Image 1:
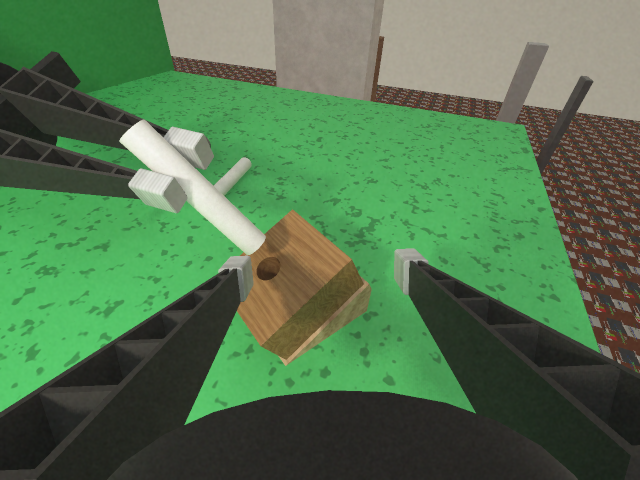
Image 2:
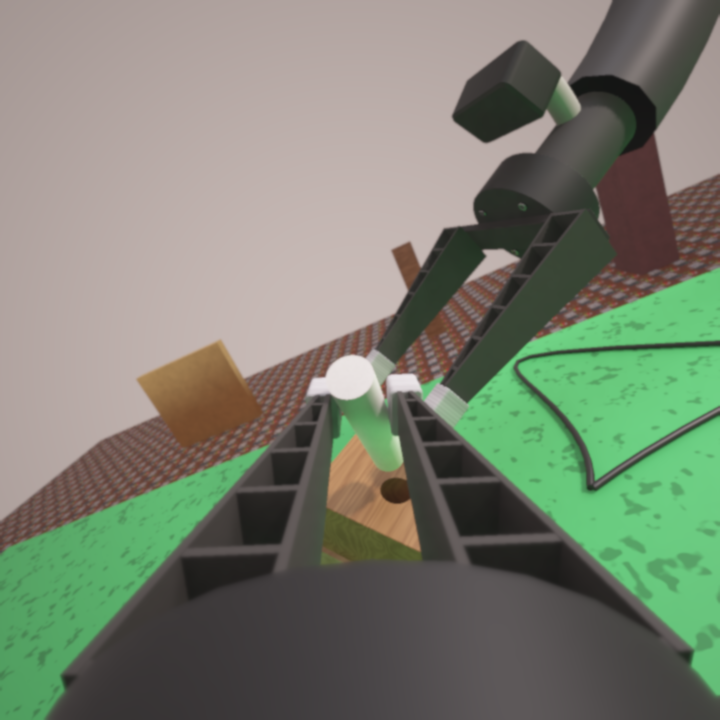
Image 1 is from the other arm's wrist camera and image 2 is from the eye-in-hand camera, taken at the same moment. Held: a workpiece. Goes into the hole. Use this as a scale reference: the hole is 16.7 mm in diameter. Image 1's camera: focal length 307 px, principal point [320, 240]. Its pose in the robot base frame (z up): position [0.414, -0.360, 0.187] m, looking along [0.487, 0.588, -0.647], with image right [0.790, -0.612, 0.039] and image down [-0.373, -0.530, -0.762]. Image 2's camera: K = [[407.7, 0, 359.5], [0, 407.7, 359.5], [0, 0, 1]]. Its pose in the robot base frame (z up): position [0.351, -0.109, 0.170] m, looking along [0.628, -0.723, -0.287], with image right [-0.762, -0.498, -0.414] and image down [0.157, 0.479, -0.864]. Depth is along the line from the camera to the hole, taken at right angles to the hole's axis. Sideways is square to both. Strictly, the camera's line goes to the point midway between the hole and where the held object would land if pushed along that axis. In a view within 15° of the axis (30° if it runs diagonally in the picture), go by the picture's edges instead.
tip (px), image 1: [256, 245]
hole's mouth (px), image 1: [268, 268]
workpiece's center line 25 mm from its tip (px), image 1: [223, 214]
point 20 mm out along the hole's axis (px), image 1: [253, 252]
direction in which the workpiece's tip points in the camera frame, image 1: [0.62, 0.66, 0.43]
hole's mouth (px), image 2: [396, 490]
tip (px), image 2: [388, 455]
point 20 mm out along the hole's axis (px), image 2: [396, 462]
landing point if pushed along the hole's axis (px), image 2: [388, 487]
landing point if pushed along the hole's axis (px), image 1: [273, 263]
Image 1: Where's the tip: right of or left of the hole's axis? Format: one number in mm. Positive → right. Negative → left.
4
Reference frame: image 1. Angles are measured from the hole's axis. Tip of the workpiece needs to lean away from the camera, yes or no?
Yes
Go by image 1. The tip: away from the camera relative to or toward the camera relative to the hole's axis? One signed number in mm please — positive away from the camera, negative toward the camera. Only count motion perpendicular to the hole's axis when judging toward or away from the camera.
0
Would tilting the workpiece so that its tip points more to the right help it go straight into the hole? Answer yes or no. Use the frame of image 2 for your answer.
no
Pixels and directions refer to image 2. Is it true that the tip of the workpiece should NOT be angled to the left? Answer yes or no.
no
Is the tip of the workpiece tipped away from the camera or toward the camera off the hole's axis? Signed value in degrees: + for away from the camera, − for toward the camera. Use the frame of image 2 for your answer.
28
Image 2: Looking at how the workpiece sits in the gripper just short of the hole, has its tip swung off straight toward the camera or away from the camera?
Its tip has swung 28° away from the camera.
